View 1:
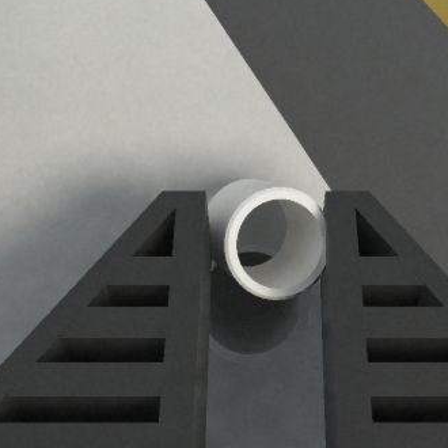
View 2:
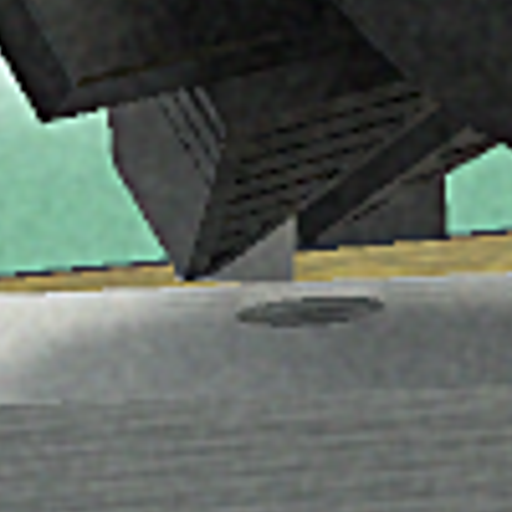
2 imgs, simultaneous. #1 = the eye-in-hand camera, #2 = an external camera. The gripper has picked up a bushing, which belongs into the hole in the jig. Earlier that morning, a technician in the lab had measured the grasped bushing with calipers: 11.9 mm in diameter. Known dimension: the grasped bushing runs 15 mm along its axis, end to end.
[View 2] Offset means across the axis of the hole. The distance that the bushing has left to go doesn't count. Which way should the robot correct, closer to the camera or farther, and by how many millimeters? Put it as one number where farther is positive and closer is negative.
-6.7 mm
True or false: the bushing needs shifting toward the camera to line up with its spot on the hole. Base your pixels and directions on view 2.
True
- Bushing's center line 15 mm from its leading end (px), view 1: (278, 243)
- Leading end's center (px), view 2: (234, 281)
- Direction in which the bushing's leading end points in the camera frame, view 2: [-0.03, 1.00, -0.06]
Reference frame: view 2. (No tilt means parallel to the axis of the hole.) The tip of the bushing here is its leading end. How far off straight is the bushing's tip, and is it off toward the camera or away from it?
9°, toward the camera
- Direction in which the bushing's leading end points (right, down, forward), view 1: [-0.23, 0.08, 0.97]
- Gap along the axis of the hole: 2.3 mm
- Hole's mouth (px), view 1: (250, 304)
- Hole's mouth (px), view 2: (310, 311)
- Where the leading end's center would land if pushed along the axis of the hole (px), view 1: (249, 224)
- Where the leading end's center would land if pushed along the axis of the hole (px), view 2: (236, 304)
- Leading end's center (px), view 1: (249, 227)
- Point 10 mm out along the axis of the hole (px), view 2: (303, 209)
